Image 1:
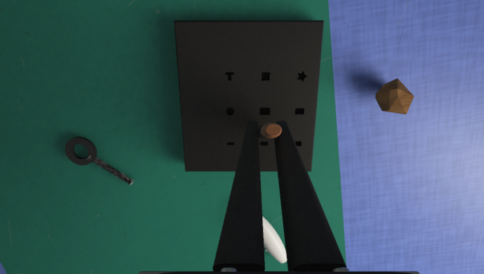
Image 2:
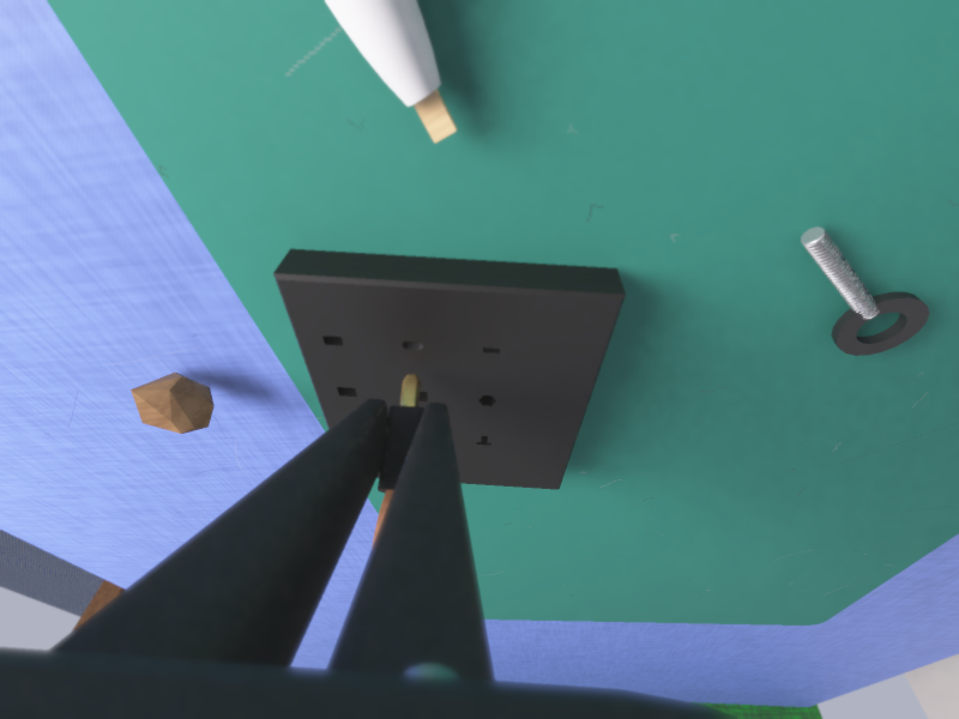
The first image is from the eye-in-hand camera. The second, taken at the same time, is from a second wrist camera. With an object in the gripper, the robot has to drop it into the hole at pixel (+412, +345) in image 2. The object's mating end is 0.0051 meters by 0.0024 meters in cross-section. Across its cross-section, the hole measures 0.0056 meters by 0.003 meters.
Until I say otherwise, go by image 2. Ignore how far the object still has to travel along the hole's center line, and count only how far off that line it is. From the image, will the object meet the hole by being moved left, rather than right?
Yes

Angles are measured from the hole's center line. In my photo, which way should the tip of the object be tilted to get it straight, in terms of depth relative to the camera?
Away from the camera

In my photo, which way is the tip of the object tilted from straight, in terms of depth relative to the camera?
Toward the camera

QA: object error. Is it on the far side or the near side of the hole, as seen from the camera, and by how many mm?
Far side, 8.3 mm

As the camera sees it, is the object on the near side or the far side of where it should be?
the far side

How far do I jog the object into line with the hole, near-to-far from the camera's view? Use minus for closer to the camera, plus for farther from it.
-8.3 mm

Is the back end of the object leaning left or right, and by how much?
Right, 5.0°

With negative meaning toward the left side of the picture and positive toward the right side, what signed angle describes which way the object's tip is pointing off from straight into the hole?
-5.0°
